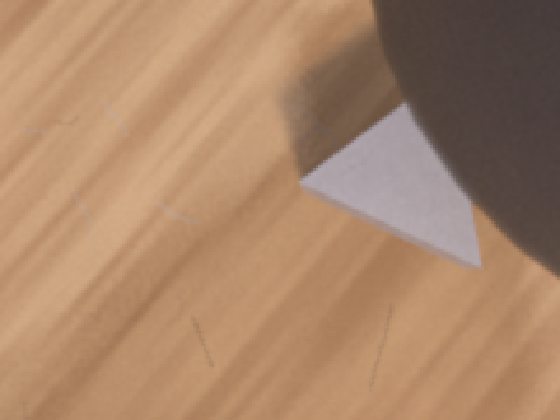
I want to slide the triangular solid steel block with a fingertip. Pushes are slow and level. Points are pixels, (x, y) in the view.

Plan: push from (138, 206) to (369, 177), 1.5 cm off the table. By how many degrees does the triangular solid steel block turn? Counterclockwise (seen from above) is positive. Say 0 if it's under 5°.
0
